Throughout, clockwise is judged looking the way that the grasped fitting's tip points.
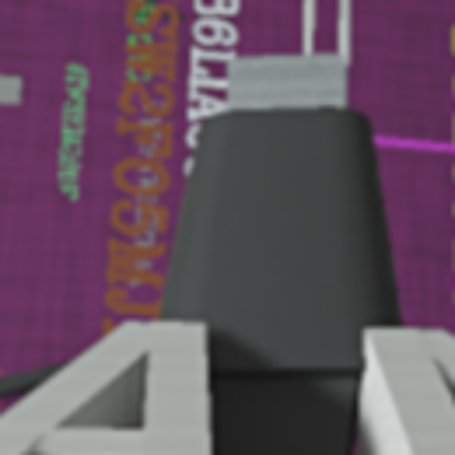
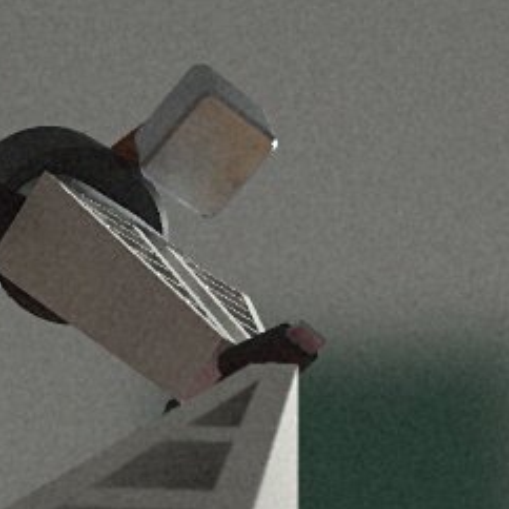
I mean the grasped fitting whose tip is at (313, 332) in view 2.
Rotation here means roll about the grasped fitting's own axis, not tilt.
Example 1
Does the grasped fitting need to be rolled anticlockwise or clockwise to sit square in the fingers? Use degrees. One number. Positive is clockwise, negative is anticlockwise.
9
